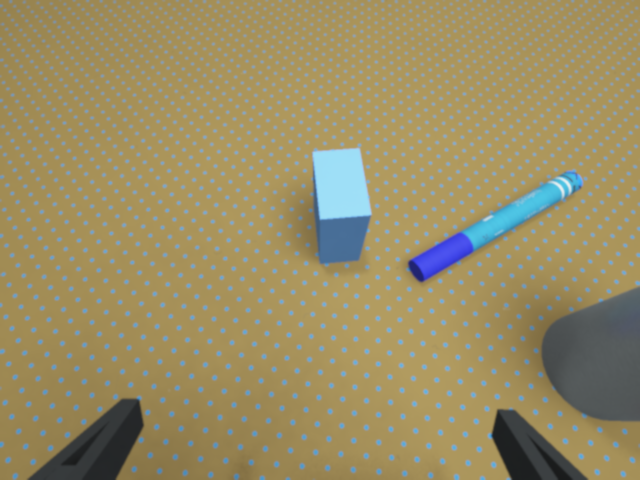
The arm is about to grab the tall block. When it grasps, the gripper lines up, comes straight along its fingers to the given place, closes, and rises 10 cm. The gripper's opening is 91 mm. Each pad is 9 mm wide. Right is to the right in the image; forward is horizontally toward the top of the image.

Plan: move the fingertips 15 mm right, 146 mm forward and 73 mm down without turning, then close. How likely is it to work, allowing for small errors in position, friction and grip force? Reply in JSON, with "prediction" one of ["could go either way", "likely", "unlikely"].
{"prediction": "likely"}
